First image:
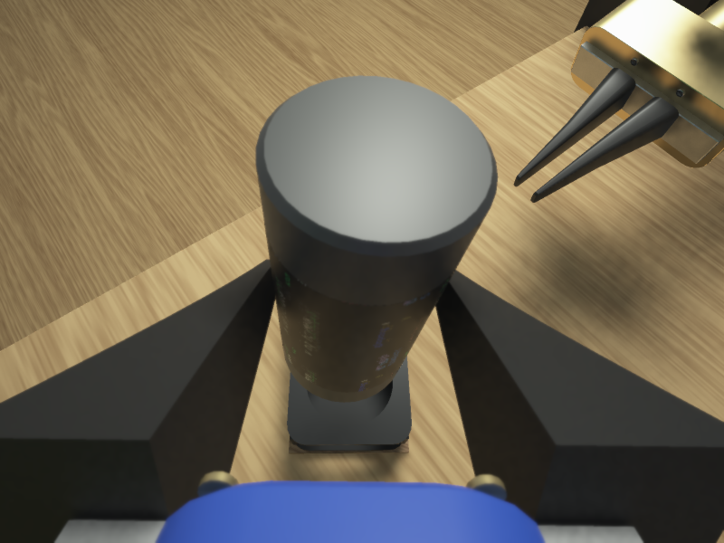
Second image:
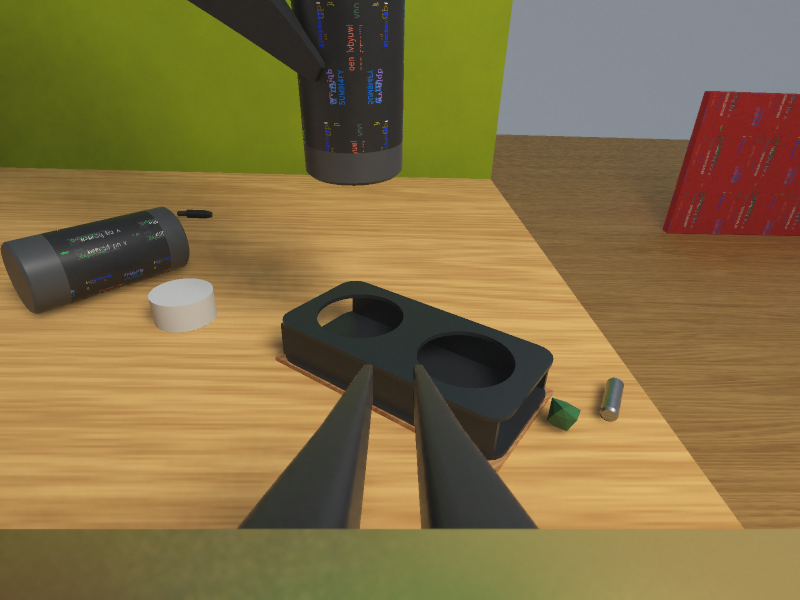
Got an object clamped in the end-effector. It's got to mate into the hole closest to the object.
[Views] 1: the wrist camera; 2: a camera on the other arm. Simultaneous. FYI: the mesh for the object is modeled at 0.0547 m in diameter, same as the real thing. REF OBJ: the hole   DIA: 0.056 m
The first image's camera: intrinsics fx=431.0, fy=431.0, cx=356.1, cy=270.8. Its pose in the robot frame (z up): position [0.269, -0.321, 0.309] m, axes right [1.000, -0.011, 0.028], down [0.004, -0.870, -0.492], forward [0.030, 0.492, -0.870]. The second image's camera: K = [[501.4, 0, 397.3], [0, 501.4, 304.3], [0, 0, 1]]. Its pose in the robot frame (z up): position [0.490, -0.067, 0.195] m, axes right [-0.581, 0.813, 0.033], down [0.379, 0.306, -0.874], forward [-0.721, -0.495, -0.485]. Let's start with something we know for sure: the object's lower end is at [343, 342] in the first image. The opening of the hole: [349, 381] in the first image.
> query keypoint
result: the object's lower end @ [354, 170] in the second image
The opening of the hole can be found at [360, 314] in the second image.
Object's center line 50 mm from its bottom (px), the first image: [353, 291]
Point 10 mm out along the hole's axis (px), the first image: [349, 376]
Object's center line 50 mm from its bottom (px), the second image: [351, 75]
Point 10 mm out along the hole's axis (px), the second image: [360, 301]
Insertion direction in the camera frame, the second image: [-0.03, 0.87, 0.49]
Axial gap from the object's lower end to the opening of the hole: 90.9 mm
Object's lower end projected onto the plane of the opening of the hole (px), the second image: [355, 308]
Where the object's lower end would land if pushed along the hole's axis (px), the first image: [343, 392]
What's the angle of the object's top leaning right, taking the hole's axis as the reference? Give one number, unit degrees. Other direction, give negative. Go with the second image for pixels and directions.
-1
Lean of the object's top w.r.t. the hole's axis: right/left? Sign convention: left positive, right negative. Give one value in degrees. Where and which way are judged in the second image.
1
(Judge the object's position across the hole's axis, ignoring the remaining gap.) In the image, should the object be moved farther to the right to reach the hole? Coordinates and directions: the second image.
Yes
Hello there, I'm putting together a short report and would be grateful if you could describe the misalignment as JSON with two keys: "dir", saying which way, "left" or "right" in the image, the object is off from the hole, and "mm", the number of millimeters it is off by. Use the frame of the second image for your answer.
{"dir": "left", "mm": 3.0}
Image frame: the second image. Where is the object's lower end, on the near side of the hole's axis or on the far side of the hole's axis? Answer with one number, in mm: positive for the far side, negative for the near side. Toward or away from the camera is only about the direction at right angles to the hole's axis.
7.6
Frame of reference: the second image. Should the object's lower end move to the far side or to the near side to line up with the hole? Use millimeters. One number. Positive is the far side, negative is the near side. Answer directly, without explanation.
-7.6
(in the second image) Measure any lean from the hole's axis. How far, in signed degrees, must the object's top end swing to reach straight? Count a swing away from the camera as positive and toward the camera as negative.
+4°
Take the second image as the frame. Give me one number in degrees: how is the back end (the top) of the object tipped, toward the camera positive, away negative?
+4°
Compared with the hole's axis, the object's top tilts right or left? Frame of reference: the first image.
Right
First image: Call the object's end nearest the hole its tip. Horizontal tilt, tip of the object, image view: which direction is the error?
Left
